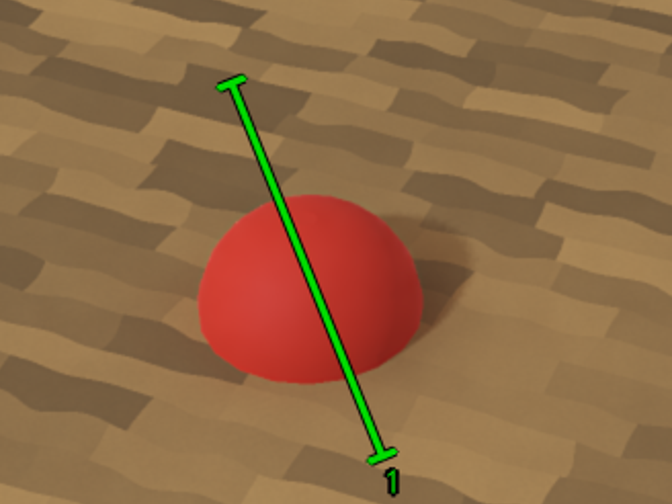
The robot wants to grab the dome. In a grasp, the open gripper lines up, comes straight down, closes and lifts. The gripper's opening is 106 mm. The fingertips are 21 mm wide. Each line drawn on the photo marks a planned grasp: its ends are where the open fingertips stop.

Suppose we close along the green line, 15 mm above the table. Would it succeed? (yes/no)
no
